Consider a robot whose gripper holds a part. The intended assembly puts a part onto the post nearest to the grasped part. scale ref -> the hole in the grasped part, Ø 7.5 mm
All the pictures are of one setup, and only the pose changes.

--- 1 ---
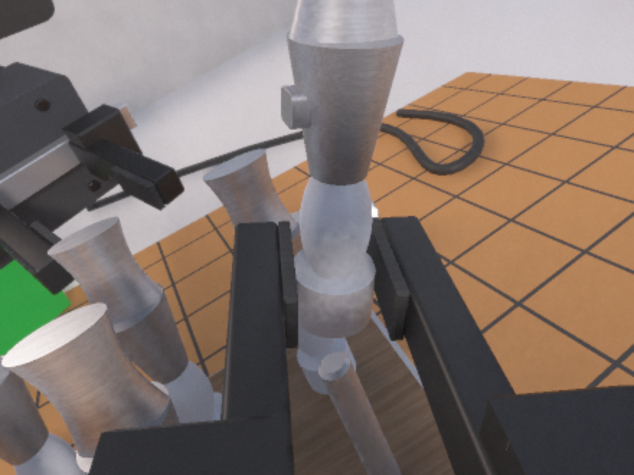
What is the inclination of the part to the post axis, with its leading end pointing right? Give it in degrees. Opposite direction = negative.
-20
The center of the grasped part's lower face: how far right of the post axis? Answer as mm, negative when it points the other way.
4.3
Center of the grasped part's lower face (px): (331, 308)
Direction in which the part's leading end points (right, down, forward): [-0.03, 0.91, 0.42]

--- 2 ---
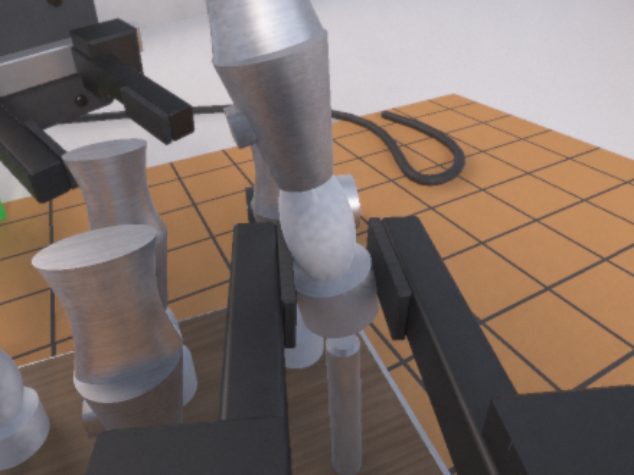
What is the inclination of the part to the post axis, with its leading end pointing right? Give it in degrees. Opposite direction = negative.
10
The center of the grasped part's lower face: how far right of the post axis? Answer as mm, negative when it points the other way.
-0.1
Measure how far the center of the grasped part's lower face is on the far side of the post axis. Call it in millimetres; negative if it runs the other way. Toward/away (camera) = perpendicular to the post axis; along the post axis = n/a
0.0
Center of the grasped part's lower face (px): (340, 306)
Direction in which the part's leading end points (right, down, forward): [0.22, 0.87, 0.44]

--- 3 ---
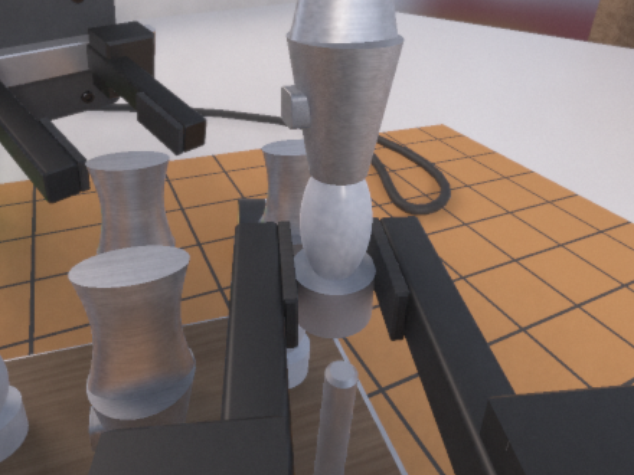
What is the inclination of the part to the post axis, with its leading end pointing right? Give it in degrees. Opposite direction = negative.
3
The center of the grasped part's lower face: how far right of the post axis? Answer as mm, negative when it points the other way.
-3.7
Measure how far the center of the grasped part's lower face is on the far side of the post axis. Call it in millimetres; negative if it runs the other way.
-0.6
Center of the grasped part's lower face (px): (331, 308)
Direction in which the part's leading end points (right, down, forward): [-0.03, 0.91, 0.42]
